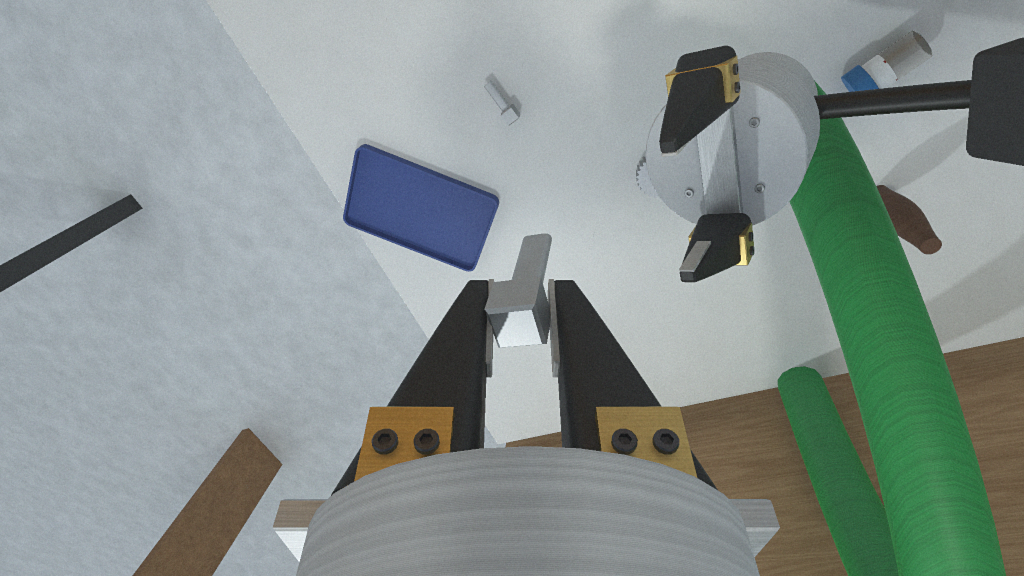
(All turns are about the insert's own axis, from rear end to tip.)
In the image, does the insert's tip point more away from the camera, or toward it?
Away
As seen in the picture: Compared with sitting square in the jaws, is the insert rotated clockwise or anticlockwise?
Anticlockwise
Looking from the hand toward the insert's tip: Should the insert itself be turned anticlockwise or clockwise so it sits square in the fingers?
Clockwise
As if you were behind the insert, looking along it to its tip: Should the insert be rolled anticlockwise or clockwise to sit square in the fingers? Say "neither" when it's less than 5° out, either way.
Clockwise
